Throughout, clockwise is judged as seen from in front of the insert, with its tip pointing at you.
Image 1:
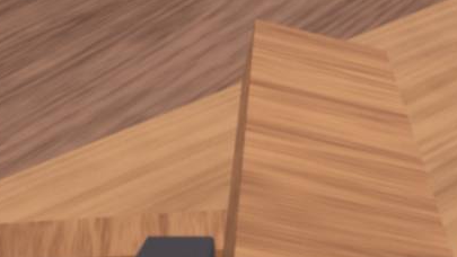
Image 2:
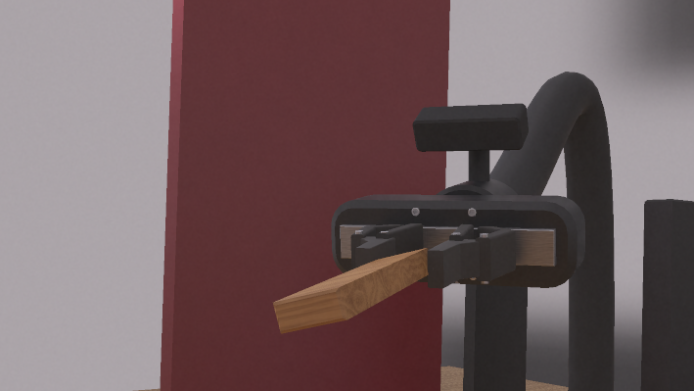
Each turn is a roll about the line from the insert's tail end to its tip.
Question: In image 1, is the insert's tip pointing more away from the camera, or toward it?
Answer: Away
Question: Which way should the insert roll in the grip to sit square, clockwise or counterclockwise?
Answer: Clockwise
